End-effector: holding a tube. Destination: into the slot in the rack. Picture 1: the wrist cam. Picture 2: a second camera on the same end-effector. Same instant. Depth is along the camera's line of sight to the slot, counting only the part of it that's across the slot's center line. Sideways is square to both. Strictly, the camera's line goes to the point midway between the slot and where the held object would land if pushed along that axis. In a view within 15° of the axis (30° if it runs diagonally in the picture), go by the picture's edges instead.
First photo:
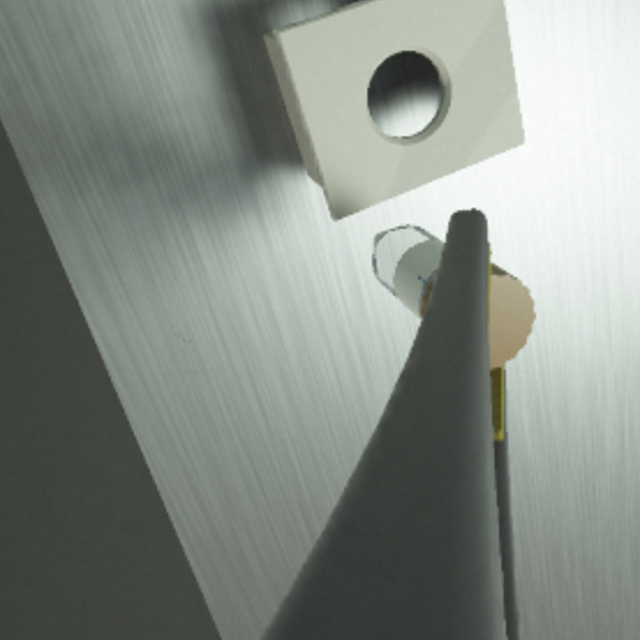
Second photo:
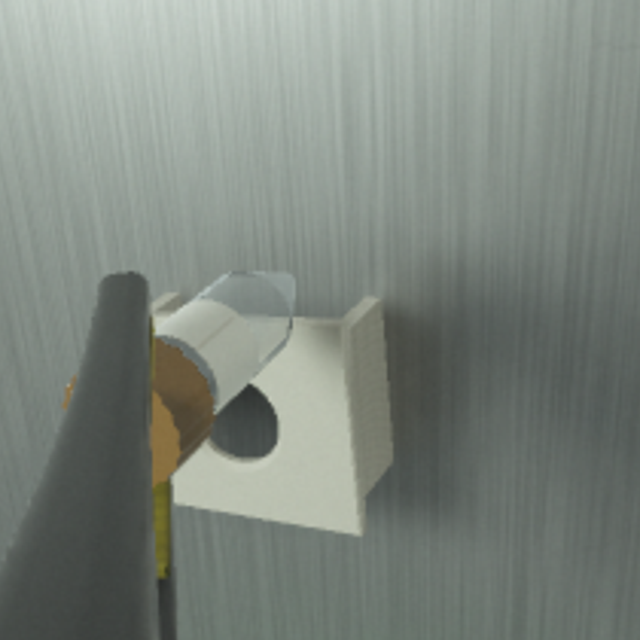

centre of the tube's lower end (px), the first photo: (380, 239)
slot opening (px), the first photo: (408, 96)
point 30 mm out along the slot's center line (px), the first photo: (482, 129)
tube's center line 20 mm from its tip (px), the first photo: (420, 270)
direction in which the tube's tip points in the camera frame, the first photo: [-0.42, -0.40, 0.82]
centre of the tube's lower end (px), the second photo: (285, 283)
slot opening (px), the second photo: (231, 422)
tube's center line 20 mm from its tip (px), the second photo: (223, 337)
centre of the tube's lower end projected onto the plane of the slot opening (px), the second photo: (288, 280)
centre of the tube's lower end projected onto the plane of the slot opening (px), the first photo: (378, 238)

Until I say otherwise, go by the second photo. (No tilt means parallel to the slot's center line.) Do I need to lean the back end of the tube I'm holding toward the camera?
Yes.

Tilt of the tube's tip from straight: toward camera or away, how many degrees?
Toward, 2°

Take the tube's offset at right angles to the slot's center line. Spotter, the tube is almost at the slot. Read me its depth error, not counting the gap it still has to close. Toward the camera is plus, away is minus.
+27.4 mm

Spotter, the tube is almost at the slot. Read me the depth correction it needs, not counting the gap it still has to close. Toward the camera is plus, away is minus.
-27.4 mm

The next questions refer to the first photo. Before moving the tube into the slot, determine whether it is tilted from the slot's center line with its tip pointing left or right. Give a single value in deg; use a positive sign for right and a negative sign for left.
0

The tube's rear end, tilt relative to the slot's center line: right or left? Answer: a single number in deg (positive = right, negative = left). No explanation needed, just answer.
0
